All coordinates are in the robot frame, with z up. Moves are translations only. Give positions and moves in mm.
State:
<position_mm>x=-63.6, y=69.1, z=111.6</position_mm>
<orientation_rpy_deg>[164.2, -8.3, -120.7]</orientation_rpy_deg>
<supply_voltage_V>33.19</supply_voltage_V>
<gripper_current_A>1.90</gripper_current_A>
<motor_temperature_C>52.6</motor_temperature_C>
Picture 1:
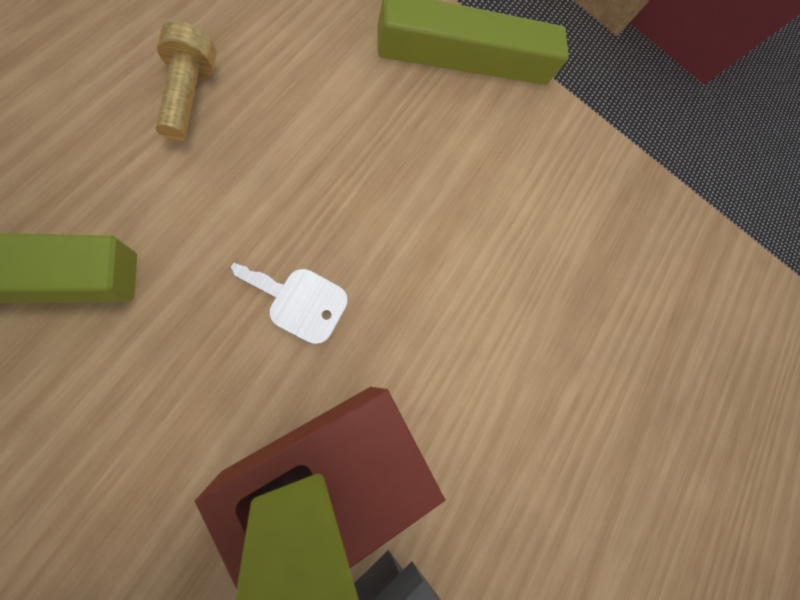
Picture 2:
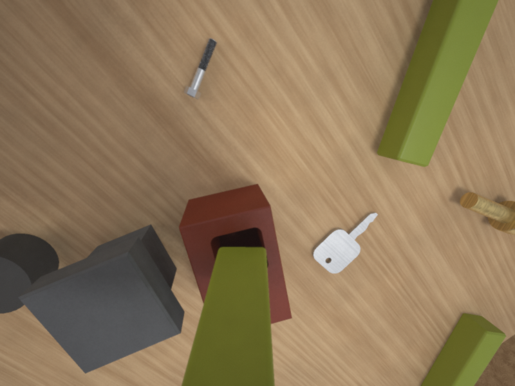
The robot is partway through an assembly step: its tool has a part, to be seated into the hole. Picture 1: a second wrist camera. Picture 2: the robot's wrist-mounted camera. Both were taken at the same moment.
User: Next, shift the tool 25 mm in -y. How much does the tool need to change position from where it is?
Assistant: x=0.0, y=-25.0, z=0.0

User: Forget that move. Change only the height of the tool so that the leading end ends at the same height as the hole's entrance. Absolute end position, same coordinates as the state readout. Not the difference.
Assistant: x=-63.6, y=69.1, z=106.9
